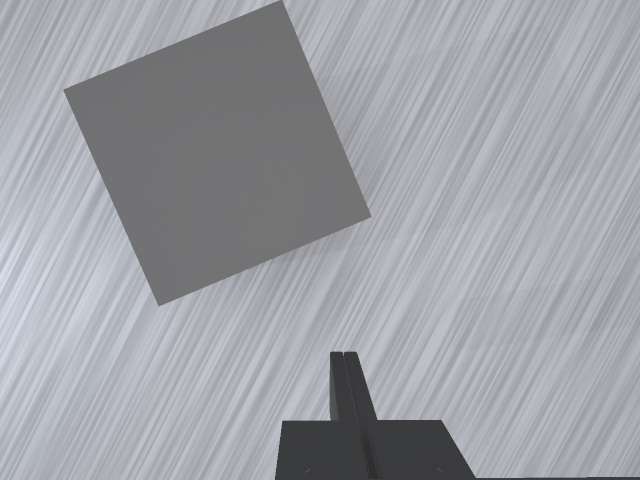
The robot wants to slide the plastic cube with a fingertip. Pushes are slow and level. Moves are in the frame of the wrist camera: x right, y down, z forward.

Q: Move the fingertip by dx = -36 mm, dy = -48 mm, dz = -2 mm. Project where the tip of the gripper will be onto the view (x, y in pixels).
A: [221, 217]

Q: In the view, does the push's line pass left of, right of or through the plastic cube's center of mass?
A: Left of it

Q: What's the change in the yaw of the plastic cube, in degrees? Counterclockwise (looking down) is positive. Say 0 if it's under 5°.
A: -22

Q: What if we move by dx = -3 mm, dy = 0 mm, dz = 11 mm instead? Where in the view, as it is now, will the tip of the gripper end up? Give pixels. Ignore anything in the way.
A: [330, 366]

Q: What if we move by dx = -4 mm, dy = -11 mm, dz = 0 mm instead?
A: [331, 342]

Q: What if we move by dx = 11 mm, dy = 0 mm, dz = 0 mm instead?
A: [379, 379]

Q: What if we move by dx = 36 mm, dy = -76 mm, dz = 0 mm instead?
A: [462, 126]

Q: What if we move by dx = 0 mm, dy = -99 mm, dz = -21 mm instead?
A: [348, 3]
